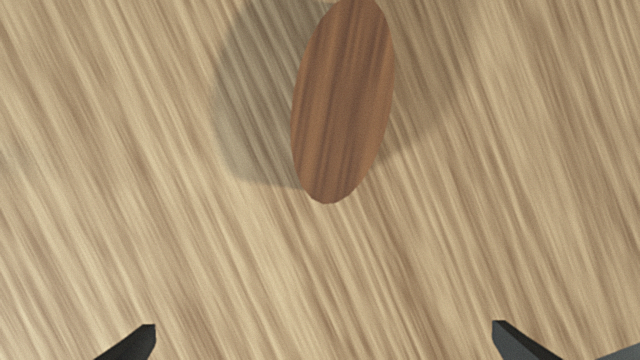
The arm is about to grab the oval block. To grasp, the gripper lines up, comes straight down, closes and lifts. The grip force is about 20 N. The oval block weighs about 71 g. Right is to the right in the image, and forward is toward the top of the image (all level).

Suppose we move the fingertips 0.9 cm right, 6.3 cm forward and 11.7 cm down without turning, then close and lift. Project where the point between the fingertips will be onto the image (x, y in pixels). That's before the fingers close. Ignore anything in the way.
[340, 105]

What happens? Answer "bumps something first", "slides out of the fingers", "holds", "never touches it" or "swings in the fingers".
holds

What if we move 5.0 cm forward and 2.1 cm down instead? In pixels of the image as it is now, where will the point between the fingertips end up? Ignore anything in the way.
[323, 141]

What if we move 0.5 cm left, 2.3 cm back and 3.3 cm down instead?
[308, 350]
